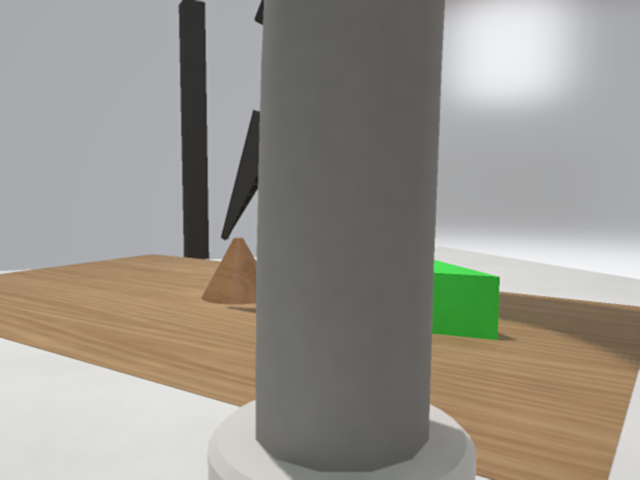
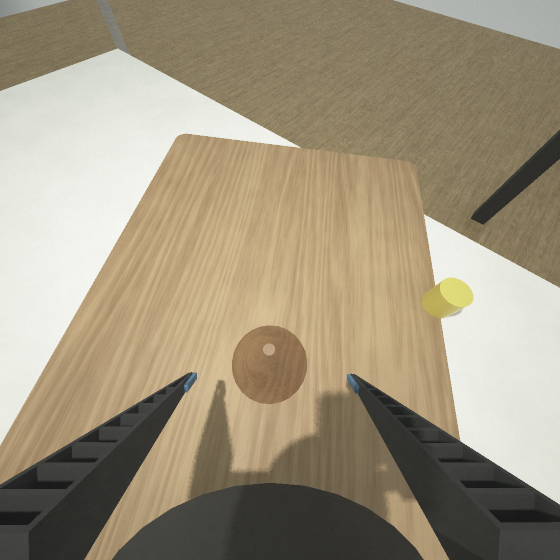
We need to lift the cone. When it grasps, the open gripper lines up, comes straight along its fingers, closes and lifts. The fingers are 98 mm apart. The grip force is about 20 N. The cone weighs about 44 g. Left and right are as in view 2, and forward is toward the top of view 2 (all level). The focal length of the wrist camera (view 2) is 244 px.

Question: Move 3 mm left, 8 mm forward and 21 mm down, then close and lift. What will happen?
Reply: It slips out as the fingers close.

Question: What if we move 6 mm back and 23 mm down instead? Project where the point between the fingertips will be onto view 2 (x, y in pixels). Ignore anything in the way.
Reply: [272, 389]

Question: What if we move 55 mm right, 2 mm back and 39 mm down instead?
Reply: [340, 384]

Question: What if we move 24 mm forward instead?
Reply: [272, 340]

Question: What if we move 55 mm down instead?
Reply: [272, 383]

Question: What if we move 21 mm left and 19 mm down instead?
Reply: [243, 379]

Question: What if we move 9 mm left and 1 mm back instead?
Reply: [259, 378]

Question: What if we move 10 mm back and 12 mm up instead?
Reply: [272, 392]
